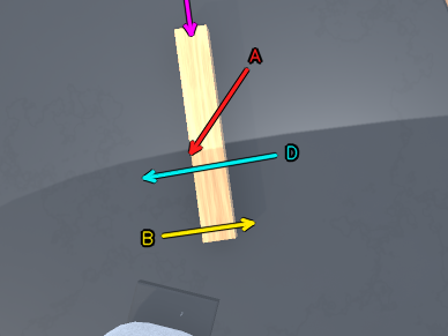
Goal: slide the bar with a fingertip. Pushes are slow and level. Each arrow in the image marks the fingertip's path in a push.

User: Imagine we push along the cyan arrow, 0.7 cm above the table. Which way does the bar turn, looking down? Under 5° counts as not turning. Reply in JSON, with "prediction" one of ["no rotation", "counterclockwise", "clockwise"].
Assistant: {"prediction": "clockwise"}
